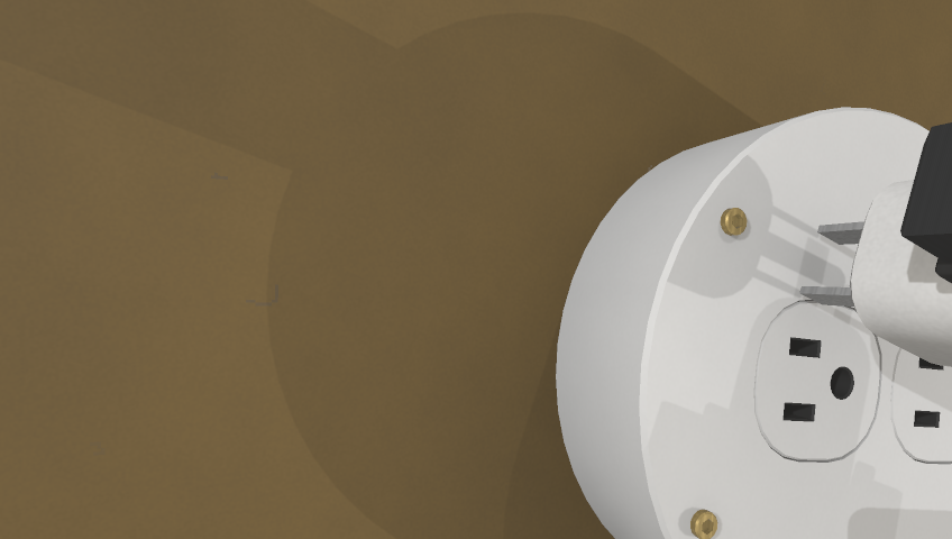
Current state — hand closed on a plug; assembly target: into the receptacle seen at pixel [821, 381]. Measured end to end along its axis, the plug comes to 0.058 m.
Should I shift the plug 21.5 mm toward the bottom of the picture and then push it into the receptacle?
Not yet. Roll the plug 14.4° anticlockwise, as seen from its back end. Then make that move, and push it straight in.
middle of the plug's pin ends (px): [836, 274]
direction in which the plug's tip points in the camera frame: [-0.34, 0.00, 0.94]
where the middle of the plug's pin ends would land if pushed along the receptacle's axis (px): [829, 274]
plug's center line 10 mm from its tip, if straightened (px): [887, 274]
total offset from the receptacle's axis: 21.5 mm
